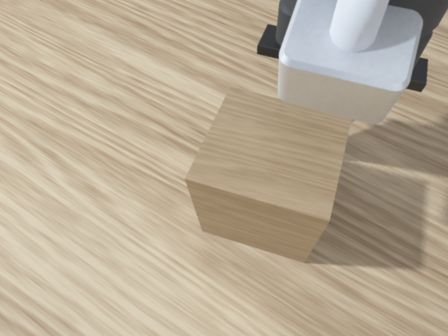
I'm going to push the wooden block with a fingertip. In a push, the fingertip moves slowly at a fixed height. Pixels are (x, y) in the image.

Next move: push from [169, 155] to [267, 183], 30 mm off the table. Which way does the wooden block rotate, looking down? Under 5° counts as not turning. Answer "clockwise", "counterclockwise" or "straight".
straight

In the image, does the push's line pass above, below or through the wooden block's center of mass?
Through it
